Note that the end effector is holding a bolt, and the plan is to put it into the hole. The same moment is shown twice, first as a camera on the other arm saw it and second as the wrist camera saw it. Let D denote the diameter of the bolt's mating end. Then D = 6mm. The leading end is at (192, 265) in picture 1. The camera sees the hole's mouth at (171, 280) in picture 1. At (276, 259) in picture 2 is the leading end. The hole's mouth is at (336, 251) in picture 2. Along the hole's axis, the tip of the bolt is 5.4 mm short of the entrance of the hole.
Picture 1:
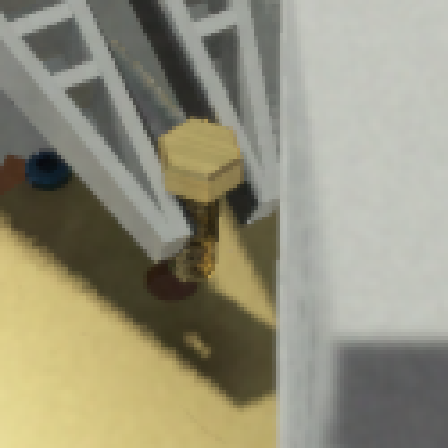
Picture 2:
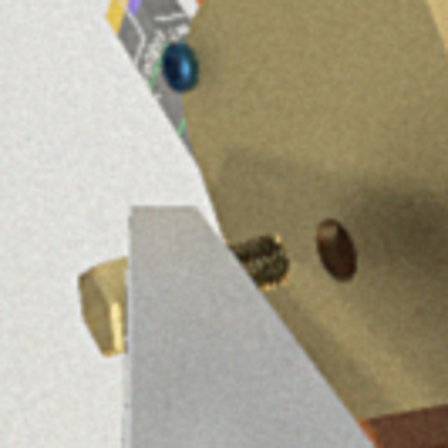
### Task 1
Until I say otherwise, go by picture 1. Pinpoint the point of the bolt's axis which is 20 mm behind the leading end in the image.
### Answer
(199, 158)

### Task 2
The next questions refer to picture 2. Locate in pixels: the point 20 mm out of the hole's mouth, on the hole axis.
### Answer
(179, 297)

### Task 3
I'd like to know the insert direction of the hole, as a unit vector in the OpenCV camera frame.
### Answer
[0.89, -0.20, 0.40]

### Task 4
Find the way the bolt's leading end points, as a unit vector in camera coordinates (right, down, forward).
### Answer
[0.91, -0.22, 0.35]

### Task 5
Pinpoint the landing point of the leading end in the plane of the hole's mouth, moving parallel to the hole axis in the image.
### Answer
(316, 247)

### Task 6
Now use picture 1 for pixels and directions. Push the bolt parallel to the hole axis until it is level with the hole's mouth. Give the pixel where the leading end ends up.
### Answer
(193, 293)

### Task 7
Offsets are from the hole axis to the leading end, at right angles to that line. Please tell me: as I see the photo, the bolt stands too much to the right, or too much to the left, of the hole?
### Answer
Too much to the right

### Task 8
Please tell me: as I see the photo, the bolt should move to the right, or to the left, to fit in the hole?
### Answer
To the left

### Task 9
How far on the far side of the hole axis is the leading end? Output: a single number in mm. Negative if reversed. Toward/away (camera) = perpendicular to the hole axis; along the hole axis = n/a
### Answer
-2.3

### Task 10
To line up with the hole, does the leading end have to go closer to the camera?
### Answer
No

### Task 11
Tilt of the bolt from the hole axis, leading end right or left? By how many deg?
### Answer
Left, 3°
